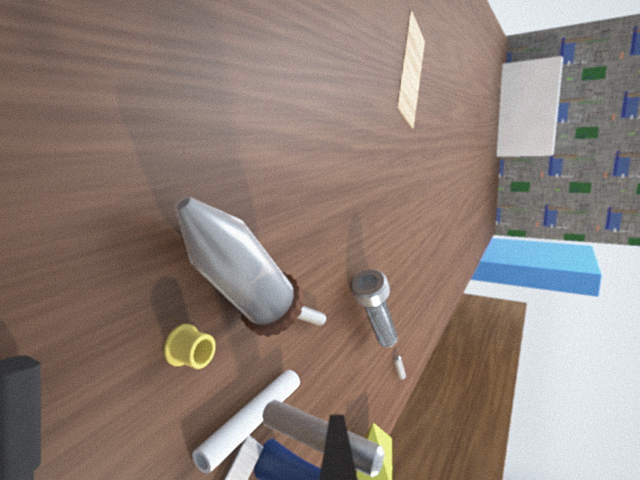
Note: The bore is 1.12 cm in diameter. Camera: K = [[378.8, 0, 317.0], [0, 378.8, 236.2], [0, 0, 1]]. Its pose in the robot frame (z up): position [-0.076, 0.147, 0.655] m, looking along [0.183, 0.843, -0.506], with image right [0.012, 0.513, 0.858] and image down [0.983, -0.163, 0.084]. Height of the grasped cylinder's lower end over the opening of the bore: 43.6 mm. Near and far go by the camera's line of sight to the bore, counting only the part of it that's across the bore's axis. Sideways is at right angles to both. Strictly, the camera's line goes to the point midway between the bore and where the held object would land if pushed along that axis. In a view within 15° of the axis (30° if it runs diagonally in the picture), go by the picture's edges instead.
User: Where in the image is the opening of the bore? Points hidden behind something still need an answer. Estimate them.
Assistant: (203, 351)

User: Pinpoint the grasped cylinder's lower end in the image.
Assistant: (267, 410)

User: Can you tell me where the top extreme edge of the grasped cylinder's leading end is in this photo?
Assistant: (271, 401)

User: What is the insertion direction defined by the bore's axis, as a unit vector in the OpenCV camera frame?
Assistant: [-0.86, -0.08, 0.51]

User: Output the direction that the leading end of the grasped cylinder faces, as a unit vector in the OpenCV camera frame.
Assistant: [-0.88, -0.17, 0.45]

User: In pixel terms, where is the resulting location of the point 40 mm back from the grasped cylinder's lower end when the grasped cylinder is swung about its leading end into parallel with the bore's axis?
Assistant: (373, 453)

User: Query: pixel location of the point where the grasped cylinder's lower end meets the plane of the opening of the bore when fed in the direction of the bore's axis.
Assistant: (183, 377)

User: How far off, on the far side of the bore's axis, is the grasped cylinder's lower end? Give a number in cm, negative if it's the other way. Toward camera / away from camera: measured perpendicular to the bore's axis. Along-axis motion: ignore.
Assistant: -0.46

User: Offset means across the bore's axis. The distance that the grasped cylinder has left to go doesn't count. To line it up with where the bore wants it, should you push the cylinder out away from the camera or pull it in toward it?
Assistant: Push out

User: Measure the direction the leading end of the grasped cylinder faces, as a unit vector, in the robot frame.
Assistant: [-0.09, -0.04, -0.99]

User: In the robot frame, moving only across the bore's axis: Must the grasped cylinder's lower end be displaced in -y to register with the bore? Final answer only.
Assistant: No

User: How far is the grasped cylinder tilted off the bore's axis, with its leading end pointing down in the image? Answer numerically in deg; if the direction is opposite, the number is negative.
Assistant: -3

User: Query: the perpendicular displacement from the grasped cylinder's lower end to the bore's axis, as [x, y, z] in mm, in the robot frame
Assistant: [-6.3, 11.2, 0.0]

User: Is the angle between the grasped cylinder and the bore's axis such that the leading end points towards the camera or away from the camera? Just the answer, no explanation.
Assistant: Towards

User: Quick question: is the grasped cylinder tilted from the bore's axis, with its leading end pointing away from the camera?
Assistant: No

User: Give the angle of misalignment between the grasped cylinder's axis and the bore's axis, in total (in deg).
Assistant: 6°
